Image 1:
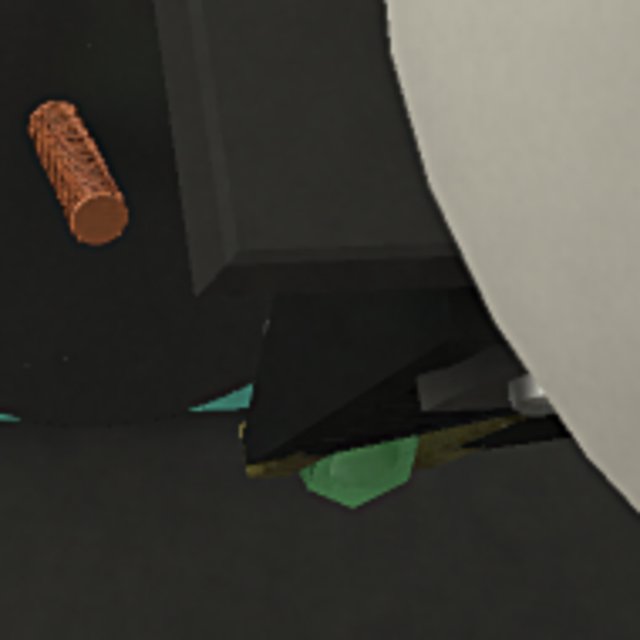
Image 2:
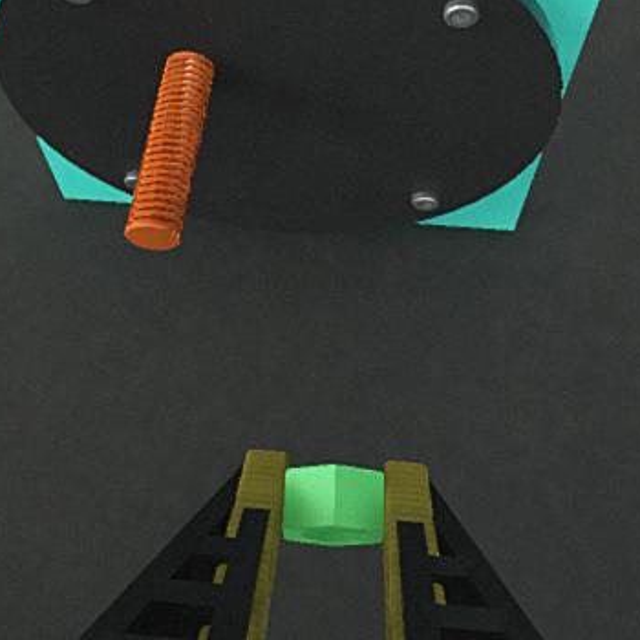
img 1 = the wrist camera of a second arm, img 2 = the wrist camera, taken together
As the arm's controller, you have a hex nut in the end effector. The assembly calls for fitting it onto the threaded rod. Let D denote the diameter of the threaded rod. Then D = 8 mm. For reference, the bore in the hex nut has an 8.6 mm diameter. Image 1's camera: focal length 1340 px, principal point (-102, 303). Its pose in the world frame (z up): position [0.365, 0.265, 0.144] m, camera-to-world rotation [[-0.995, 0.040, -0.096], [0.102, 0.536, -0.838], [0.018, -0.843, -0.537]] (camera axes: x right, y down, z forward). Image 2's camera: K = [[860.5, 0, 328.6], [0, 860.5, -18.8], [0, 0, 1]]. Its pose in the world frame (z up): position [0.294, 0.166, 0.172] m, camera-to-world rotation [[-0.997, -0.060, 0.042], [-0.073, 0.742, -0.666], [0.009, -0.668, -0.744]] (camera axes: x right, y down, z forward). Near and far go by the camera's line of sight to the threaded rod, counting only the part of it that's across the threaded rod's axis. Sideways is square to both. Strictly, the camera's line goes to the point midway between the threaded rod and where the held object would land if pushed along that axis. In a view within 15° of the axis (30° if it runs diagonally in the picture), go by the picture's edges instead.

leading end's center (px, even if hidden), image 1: (341, 427)
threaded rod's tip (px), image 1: (99, 220)
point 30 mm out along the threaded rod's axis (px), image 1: (160, 349)
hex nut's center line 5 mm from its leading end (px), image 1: (358, 452)
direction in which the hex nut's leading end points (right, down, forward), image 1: [-0.15, -0.54, 0.83]
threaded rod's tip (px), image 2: (152, 238)
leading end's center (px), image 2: (334, 476)
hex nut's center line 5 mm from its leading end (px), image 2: (333, 520)
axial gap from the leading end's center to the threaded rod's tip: 24 mm
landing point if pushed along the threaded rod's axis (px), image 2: (345, 303)
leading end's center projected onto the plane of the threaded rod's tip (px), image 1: (277, 324)

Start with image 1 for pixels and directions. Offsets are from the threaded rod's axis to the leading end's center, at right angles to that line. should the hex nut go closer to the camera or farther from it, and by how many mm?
closer to the camera, 29 mm

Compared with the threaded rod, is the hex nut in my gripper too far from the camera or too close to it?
It's too far from the camera.

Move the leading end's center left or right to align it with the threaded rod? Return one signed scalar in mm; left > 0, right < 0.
14

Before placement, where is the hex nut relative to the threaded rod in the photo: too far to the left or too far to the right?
It's too far to the right.

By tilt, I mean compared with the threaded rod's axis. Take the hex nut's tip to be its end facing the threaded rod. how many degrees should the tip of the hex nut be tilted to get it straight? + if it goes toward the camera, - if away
-2°

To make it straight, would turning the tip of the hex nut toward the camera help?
No

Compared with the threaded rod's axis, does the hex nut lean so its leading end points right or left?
left

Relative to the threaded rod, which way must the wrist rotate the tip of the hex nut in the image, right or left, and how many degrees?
Right, 2 degrees
